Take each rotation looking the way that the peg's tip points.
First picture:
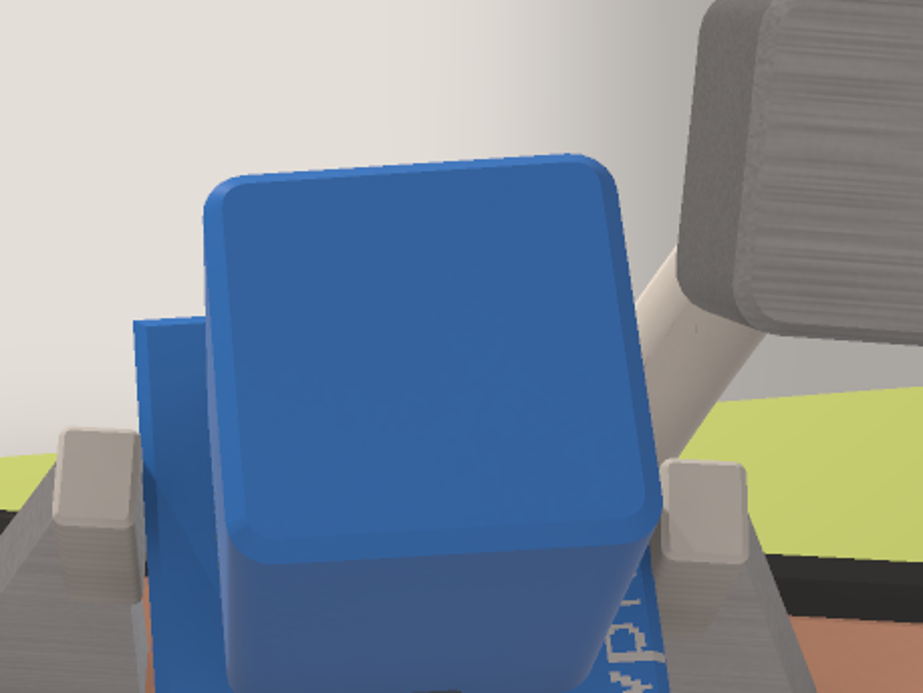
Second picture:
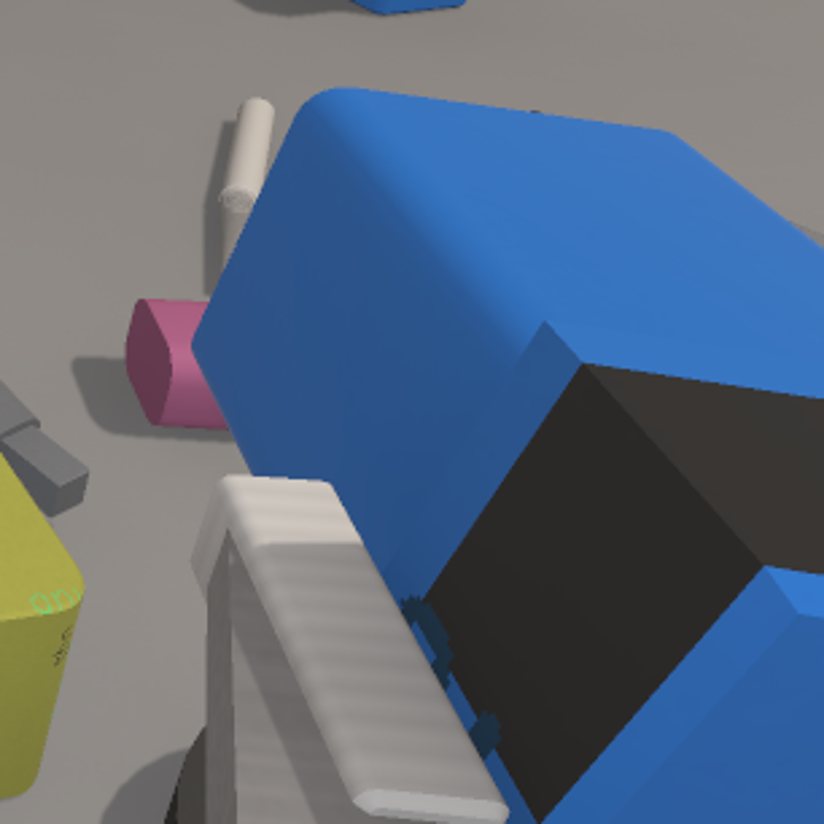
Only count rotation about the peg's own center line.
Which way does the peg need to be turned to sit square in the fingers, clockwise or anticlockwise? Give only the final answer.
Anticlockwise

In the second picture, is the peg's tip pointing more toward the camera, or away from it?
Away
